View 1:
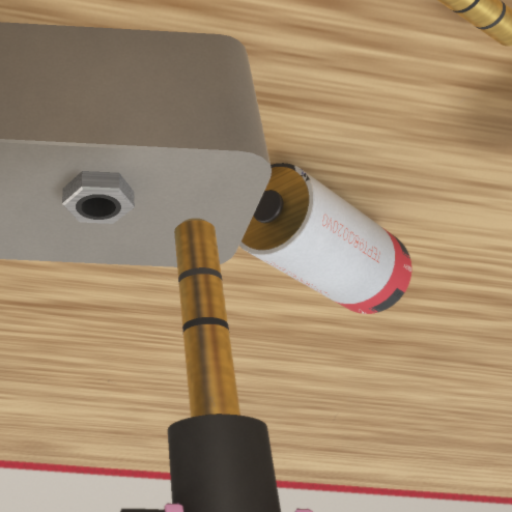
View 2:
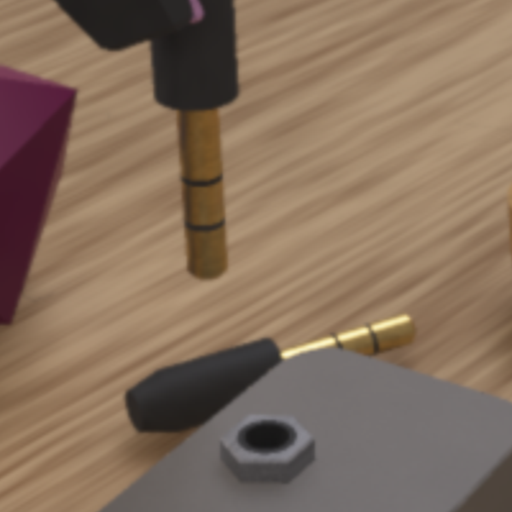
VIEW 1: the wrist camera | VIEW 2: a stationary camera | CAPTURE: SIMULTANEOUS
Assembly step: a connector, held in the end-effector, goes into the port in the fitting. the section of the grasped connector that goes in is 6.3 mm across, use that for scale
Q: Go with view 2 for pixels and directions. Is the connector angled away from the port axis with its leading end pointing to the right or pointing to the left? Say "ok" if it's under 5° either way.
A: ok
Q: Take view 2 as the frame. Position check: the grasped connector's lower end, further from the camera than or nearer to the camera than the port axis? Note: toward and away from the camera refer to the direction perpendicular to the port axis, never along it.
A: Further
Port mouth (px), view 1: (98, 207)
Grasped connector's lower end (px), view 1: (194, 225)
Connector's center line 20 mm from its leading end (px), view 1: (208, 351)
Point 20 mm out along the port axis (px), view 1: (97, 302)
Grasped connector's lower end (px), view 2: (207, 273)
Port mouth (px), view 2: (266, 436)
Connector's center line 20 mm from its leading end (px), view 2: (200, 156)
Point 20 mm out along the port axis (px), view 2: (260, 321)
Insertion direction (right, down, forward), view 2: [0.02, 0.85, 0.53]
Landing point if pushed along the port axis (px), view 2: (213, 359)
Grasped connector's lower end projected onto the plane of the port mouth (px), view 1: (186, 148)
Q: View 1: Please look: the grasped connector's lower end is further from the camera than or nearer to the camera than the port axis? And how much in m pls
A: Nearer, 0.0176 m
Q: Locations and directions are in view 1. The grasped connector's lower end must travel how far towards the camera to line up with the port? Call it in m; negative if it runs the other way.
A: -0.0176
